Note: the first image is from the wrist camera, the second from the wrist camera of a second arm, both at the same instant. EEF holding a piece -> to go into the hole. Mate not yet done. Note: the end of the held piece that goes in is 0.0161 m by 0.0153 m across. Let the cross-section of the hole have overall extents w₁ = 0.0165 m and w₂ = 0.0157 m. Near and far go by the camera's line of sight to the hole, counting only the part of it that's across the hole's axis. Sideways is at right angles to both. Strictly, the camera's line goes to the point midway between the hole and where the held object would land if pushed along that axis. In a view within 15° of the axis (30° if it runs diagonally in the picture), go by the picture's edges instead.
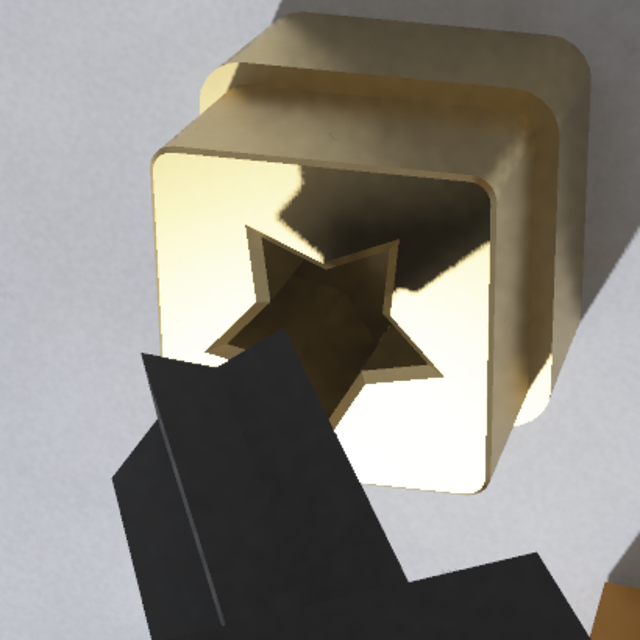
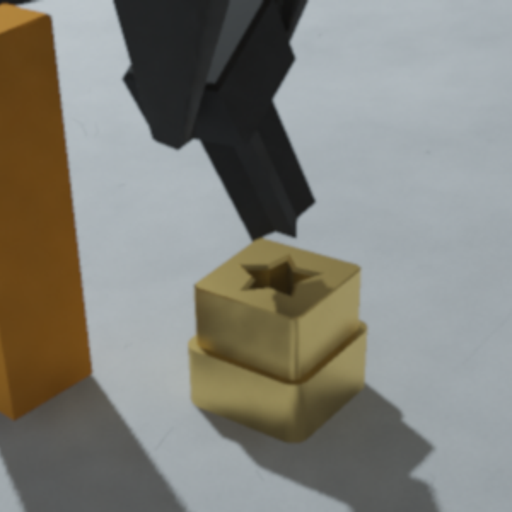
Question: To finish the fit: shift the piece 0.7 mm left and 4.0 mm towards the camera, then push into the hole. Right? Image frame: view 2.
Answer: Not yet. Swing the piece's tail end 15 degrees right and 25 degrees away from the camera, pivoting on its tip. Turn it 4 degrees clockwise, as seen from its tail end. Then make that move, and guide it straight in.
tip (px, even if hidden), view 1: (221, 419)
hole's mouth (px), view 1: (323, 328)
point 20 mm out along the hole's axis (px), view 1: (235, 452)
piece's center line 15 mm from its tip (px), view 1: (260, 522)
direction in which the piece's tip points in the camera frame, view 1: [-0.42, -0.36, 0.83]
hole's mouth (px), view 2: (276, 275)
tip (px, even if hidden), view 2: (279, 216)
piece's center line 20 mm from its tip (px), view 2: (253, 162)
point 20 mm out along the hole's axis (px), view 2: (276, 196)
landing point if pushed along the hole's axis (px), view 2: (279, 266)
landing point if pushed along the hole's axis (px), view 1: (278, 342)
